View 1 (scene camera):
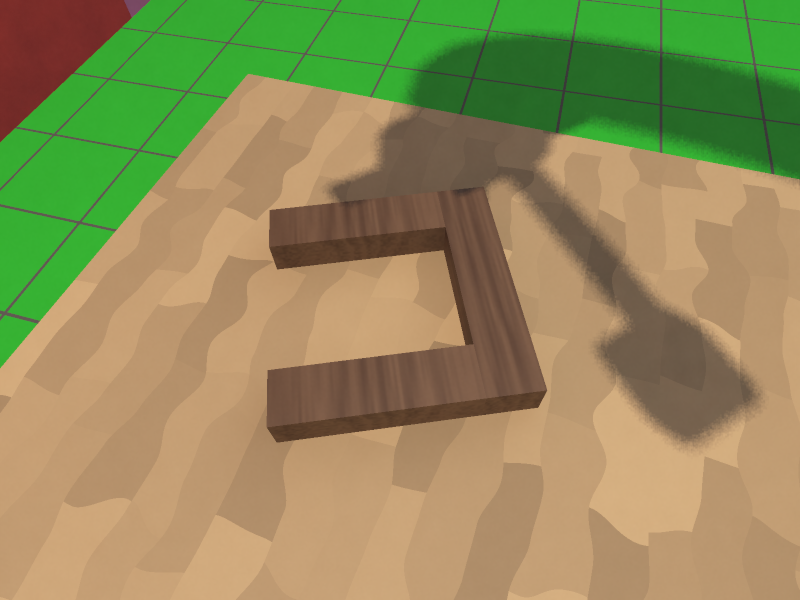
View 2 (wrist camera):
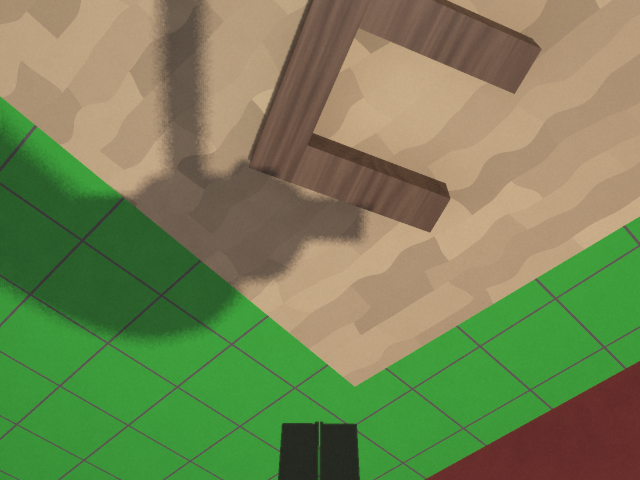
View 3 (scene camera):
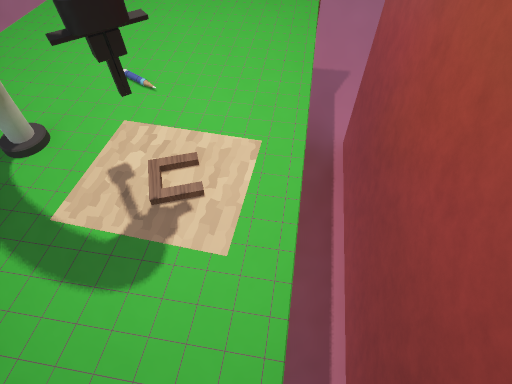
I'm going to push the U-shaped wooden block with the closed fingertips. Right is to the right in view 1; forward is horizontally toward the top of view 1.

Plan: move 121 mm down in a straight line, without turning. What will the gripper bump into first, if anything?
Nothing
